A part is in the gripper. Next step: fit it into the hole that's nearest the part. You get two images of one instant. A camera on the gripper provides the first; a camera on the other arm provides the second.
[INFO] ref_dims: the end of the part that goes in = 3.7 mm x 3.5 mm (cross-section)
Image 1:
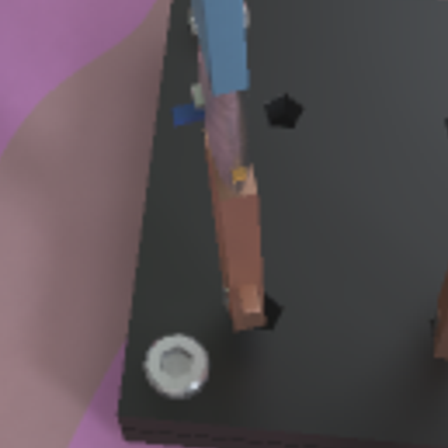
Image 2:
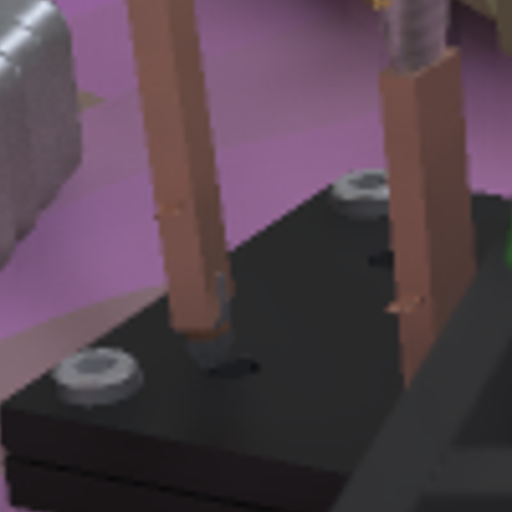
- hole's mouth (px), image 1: x=261, y=312
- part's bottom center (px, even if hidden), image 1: x=244, y=315
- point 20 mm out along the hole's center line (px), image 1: x=264, y=224
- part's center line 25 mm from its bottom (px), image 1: x=234, y=203
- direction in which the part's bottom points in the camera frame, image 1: [0.06, 0.24, 0.97]
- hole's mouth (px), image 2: x=234, y=367
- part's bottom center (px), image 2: x=211, y=365
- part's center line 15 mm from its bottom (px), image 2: x=186, y=187
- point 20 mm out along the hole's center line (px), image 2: x=210, y=128
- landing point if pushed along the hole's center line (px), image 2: x=211, y=367
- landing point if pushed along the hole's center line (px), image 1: x=244, y=316
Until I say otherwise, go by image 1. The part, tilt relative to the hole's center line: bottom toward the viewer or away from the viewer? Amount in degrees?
0.5° away
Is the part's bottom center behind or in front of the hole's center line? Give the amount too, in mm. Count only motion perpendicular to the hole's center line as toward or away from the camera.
0 mm
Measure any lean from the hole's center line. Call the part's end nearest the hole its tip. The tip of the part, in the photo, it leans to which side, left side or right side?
right
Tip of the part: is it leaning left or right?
Right.
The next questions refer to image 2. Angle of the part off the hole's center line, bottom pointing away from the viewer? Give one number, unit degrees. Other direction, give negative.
-0.5
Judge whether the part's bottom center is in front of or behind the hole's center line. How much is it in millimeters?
0 mm
